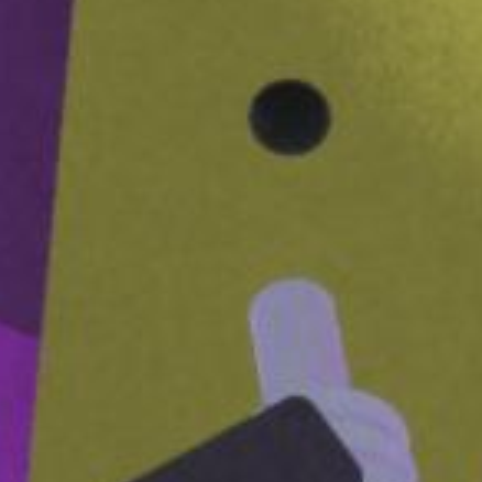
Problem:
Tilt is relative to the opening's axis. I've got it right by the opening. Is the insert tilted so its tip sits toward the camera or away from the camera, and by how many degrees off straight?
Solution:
Tip toward the camera, 13.6°

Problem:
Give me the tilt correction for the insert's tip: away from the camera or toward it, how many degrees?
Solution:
Away from the camera, 13.6°

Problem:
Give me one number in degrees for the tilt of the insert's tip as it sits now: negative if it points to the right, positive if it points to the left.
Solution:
+10.0°

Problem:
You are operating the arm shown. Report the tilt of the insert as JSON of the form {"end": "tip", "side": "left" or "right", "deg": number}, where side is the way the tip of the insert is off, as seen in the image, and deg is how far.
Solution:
{"end": "tip", "side": "left", "deg": 10.0}

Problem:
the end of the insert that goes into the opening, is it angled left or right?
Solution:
left

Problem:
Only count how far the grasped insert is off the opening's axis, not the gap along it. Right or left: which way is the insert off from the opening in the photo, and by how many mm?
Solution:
Right, 1.0 mm

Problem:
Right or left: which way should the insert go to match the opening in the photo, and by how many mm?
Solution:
Left, 1.0 mm

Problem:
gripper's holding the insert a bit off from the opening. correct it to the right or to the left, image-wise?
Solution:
to the left

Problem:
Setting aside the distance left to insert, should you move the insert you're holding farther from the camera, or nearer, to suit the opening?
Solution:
Farther

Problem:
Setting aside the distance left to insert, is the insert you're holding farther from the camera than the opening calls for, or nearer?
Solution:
Nearer

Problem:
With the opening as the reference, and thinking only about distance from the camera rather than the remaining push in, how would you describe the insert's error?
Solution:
Closer to the camera than the target
